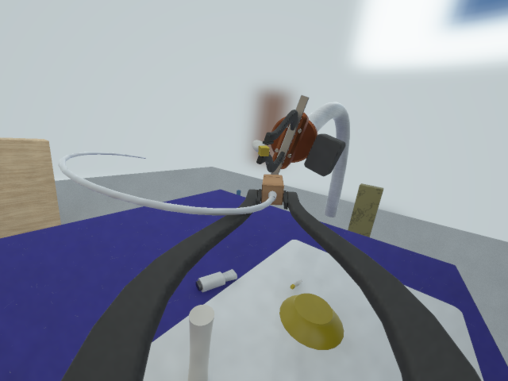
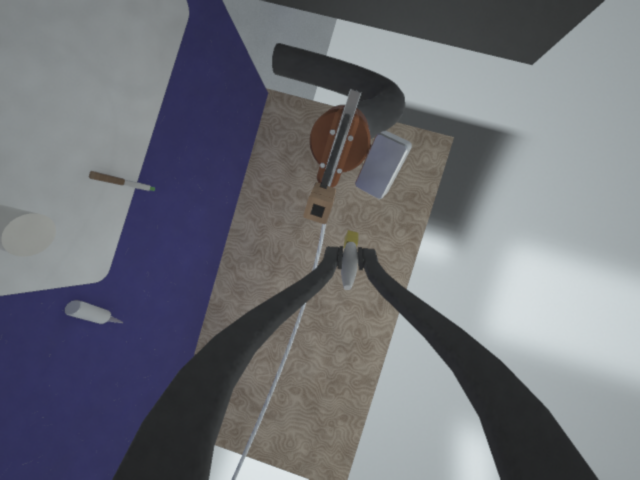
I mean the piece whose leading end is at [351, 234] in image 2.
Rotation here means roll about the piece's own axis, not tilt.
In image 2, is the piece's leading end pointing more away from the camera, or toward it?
Away
